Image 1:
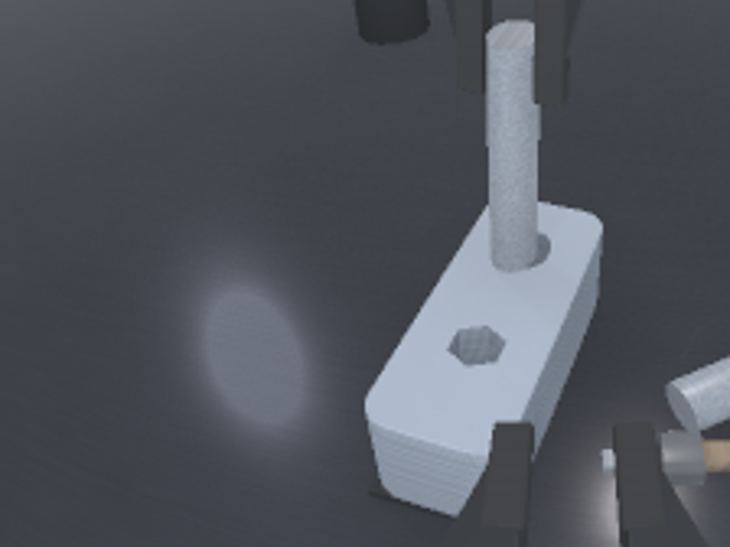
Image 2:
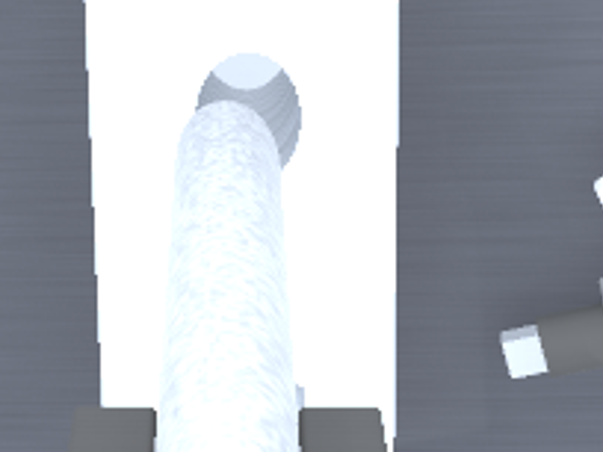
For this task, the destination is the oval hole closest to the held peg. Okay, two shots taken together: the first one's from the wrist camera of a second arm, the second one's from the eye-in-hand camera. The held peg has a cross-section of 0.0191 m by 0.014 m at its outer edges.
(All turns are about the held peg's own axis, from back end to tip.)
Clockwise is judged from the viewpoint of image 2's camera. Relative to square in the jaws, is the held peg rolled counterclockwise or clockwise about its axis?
counterclockwise
